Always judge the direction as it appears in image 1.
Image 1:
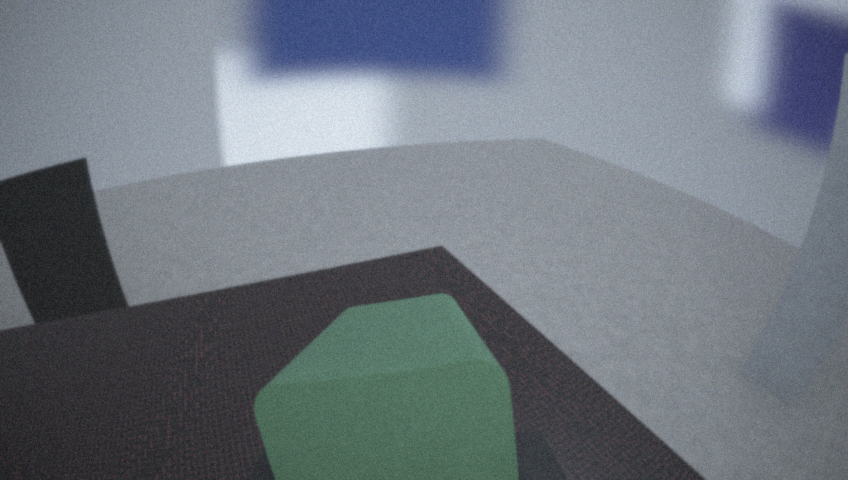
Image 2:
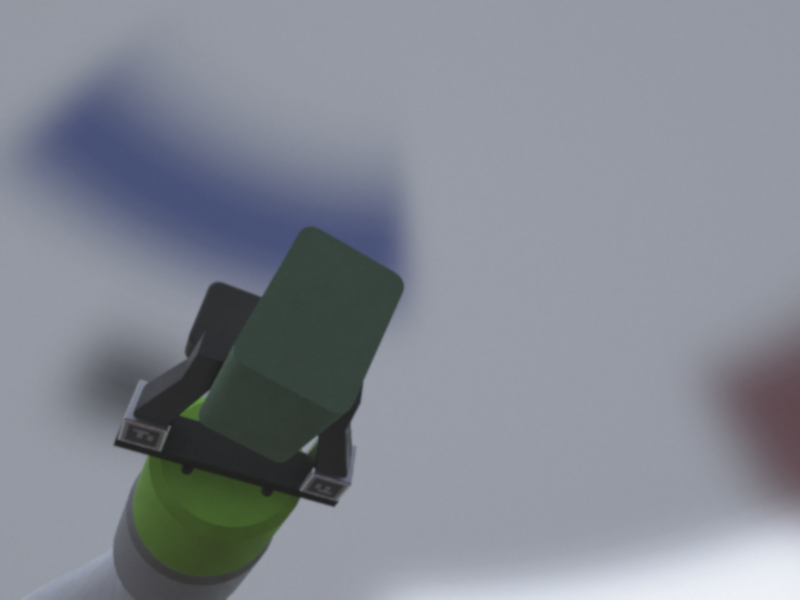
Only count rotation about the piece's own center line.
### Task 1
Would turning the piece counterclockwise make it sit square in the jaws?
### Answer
No
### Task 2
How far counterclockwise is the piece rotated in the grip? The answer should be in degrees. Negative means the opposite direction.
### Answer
11
